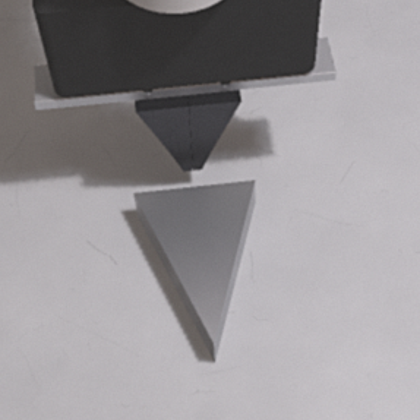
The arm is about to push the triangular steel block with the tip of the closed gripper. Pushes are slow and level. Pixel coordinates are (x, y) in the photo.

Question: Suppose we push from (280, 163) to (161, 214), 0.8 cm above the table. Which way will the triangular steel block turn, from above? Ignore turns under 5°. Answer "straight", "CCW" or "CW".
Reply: CCW
